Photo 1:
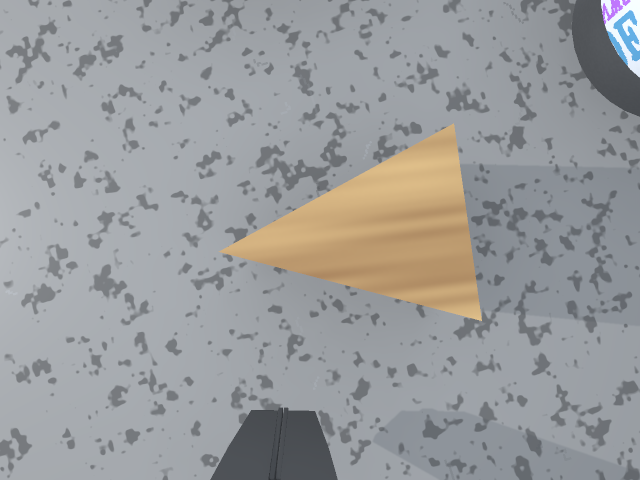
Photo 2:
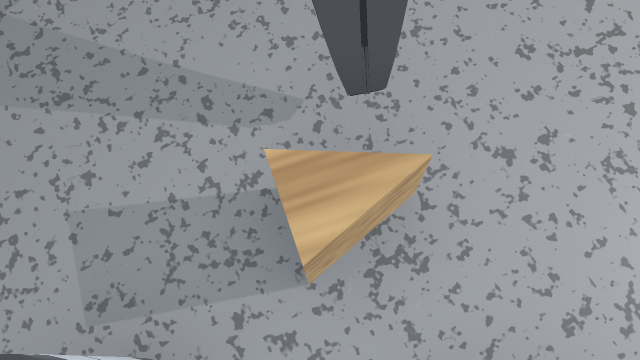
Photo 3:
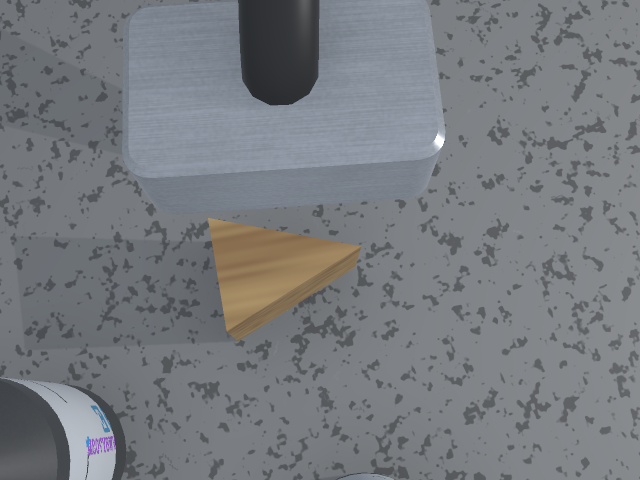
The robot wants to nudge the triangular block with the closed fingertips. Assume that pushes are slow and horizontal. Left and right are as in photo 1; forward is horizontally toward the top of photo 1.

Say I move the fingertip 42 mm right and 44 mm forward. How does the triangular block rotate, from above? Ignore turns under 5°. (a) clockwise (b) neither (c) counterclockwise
c
